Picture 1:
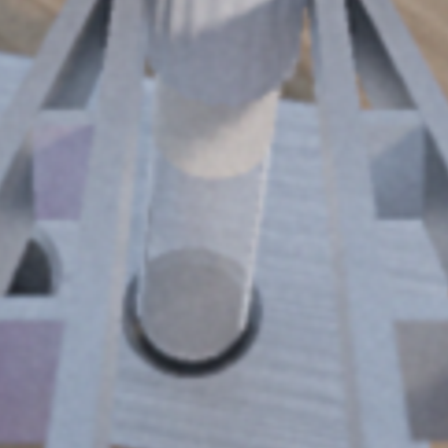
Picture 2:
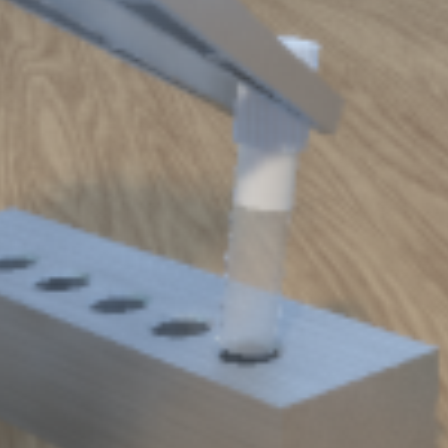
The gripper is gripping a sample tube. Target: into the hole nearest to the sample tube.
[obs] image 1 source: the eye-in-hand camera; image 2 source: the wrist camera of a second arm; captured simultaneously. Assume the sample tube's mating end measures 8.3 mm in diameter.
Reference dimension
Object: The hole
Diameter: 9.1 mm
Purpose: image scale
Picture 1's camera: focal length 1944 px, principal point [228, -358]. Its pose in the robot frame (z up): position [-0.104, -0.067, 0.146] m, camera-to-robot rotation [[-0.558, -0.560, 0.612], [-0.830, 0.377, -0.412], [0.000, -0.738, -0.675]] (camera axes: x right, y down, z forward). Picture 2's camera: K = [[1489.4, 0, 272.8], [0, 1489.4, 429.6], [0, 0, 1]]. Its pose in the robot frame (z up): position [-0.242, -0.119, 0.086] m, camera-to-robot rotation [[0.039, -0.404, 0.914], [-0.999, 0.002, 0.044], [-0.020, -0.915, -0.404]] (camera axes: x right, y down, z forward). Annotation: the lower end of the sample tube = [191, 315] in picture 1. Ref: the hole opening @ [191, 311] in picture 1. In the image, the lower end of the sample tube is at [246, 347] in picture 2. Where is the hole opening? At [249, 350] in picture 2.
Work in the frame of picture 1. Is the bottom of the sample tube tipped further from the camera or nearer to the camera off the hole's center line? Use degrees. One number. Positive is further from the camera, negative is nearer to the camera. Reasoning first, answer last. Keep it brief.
If it were straight, the sample tube would be seen about 28° from end-on
It's seen about 35° from end-on
Its top leans 35 - 28 = 7° further from the camera, so its bottom points nearer to the camera
So: -7
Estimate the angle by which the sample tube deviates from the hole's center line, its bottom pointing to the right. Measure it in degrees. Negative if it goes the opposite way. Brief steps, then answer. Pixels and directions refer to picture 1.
Bottom at [191, 315]
30 mm back along its center line: [222, 41]
If it were straight, that would be at [185, 84]
The difference has a component of 38.3 px to the right
At about 15.29 px/mm, that's 38.3 / 15.29 = 2.5 mm
Its top leans asin(2.5 / 30) = 5° that way, so its bottom points to the left
So: -5
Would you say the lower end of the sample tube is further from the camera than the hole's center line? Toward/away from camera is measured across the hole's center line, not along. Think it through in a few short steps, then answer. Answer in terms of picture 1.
Picture 1: bottom at [191, 315], hole at [191, 311]
Picture 2: bottom at [246, 347], hole at [249, 350]
Let g be the gap along the axis, d the offset away from picture 1's camera, and s the offset to the right in picture 1
s ≈ 0.0 mm
In picture 1 it looks -0.3 mm out along the axis: 0.48 g + 0.88 d = -0.3
In picture 2 it looks 0.4 mm out along the axis: 0.94 g + 0.29 d - 0.21 s = 0.4
Solving: g = 0.6 mm, d = -0.7 mm
So: No
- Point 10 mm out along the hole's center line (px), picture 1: [189, 242]
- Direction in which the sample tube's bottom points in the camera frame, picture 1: [-0.08, 0.81, 0.58]
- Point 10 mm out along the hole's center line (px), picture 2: [247, 285]
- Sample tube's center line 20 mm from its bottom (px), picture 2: [261, 212]
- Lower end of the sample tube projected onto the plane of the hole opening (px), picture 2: [246, 352]
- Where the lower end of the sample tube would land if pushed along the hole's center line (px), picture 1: [191, 320]
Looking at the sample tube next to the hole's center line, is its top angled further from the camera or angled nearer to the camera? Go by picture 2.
Further
